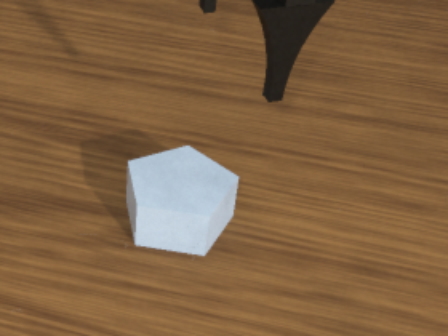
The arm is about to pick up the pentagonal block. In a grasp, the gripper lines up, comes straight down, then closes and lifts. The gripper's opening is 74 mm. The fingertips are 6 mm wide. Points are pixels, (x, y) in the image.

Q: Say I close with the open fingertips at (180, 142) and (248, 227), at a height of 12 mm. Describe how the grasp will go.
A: A finger catches its edge, and pushes it aside.
